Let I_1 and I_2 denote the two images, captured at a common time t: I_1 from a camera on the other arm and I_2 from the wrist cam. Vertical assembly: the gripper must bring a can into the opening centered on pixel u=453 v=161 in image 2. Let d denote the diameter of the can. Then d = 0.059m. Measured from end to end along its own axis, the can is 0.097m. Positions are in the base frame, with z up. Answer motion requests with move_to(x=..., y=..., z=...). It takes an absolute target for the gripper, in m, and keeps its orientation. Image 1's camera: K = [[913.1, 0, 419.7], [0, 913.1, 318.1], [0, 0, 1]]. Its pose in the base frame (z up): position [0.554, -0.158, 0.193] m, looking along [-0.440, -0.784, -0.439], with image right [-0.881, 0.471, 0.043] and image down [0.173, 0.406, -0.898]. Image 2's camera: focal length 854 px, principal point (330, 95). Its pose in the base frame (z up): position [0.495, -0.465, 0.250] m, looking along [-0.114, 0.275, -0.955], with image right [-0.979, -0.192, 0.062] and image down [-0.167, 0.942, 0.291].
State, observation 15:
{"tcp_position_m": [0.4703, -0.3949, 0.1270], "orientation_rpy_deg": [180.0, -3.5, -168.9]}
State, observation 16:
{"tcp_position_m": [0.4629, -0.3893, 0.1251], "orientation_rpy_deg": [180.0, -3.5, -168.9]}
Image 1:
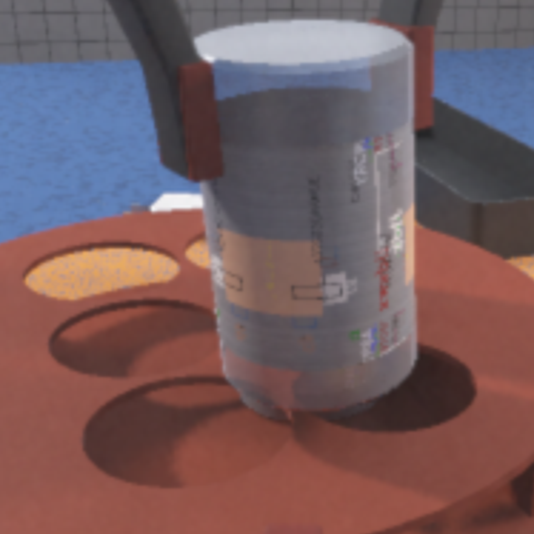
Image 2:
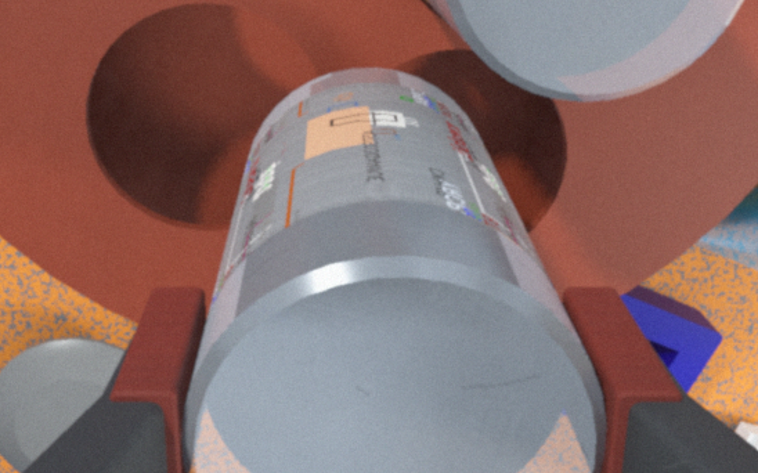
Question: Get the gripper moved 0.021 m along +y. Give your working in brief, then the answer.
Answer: Now at [0.4629, -0.3893, 0.1251]
Move by [0.0000, 0.0210, 0.0000]
x: 0.4629 + 0.0000 = 0.4629
y: -0.3893 + 0.0210 = -0.3683
z: 0.1251 + 0.0000 = 0.1251
Final answer: move_to(x=0.4629, y=-0.3683, z=0.1251)
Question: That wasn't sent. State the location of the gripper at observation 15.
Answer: [0.4703, -0.3949, 0.1270]
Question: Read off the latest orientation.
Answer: [180.0, -3.5, -168.9]
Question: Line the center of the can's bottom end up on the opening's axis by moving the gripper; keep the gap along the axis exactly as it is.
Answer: move_to(x=0.4385, y=-0.3928, z=0.1251)
